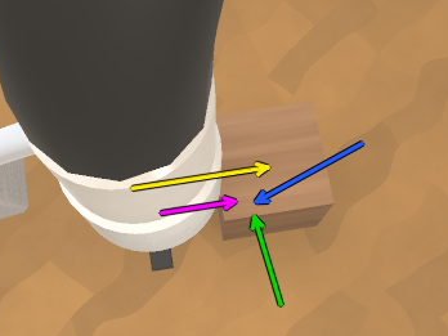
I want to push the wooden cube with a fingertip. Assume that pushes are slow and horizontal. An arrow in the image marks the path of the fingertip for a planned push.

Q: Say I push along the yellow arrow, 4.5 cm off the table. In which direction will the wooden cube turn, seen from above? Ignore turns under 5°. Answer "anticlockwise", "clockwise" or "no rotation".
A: no rotation
